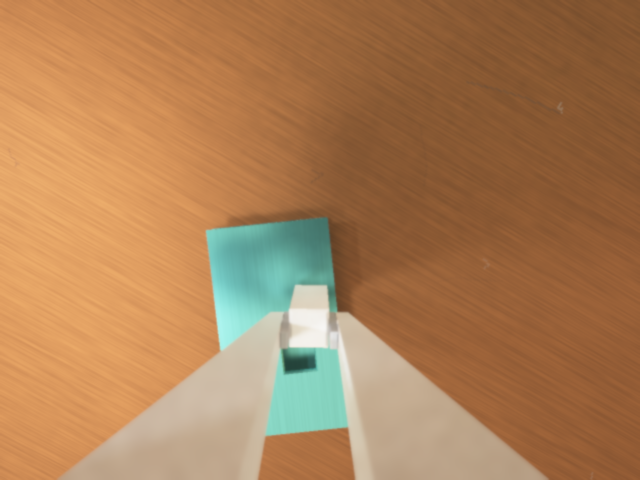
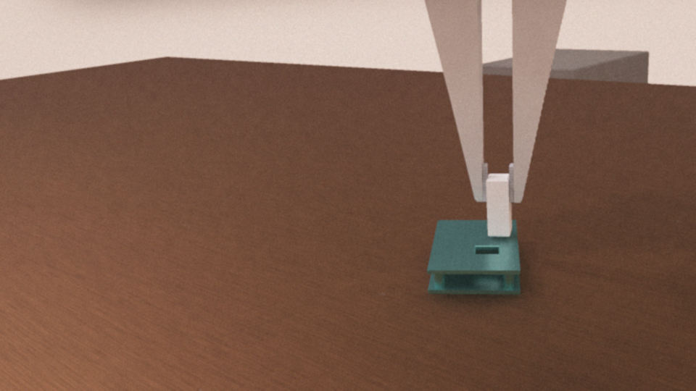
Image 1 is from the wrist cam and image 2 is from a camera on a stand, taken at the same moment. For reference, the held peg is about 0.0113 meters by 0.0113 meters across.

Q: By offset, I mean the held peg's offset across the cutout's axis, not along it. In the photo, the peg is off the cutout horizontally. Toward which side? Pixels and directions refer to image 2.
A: The right side

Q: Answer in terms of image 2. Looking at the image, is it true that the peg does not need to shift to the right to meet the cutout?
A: Yes

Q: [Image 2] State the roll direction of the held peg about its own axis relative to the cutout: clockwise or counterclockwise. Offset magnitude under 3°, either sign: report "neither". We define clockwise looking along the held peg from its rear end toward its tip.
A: clockwise

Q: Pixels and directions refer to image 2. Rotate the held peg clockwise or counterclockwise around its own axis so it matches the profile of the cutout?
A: counterclockwise

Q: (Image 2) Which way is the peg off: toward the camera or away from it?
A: Away from the camera, 21 mm.

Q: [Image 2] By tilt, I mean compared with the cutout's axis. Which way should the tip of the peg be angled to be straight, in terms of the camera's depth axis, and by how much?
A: Toward the camera, 3°

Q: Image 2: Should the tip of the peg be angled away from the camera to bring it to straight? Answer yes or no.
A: no

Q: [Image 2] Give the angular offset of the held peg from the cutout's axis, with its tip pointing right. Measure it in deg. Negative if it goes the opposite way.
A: 1
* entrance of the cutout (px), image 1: (298, 356)
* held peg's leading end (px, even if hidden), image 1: (311, 300)
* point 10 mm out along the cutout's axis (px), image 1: (297, 366)
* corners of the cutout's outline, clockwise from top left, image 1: (281, 342), (313, 339), (316, 369), (284, 373)
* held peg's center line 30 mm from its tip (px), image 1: (309, 327)
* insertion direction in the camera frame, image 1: [-0.01, -0.07, 1.00]
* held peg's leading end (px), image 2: (500, 233)
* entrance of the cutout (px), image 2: (487, 249)
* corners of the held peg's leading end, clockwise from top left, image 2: (491, 229), (510, 230), (508, 236), (489, 236)
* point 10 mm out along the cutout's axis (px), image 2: (486, 231)
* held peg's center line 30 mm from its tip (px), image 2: (498, 179)
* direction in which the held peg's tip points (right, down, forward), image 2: [0.09, 0.94, 0.32]
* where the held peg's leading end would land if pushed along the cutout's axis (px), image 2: (500, 236)
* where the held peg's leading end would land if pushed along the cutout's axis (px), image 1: (311, 299)
